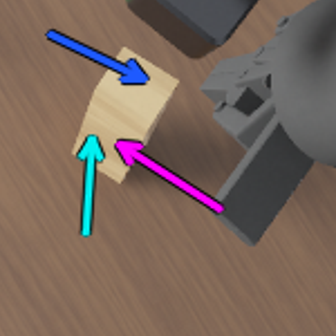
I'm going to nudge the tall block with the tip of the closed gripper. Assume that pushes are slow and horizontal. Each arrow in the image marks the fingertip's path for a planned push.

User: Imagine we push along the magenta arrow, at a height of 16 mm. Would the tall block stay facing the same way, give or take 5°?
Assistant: Yes.
